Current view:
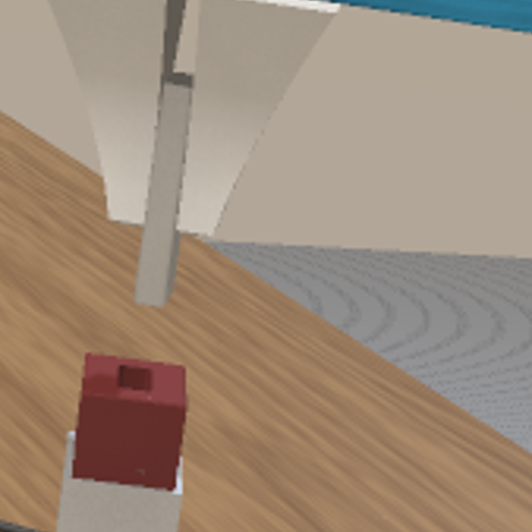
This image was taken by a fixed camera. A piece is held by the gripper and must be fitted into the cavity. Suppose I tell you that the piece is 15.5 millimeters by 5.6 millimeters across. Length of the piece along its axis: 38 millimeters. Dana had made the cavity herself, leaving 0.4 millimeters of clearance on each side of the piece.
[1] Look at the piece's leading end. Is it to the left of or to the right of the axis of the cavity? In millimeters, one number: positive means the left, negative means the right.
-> -1.3
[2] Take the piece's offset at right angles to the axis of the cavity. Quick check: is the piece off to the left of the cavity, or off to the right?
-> It's off to the right.
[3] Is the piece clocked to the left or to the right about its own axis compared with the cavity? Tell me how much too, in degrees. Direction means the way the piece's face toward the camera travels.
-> 7.6 degrees left
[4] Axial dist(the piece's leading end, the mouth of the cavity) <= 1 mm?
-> no
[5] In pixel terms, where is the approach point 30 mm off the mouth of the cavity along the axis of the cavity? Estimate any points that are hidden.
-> (158, 211)
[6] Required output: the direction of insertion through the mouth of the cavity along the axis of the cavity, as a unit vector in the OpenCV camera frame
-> [-0.13, 0.90, 0.43]
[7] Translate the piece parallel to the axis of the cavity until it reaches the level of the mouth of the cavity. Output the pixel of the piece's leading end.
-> (143, 371)
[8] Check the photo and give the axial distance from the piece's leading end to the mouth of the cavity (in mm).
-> 13.9
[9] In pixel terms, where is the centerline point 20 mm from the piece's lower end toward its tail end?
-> (169, 184)
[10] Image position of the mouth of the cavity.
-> (135, 378)
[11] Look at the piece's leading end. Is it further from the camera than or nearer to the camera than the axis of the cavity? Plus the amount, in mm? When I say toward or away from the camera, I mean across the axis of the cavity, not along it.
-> Can't tell exactly from this view: somewhere between 4.0 mm further and 14.0 mm further. A closer look or another angle would help.
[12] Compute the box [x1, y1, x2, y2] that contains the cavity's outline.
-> [117, 364, 152, 392]
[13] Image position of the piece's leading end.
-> (153, 296)
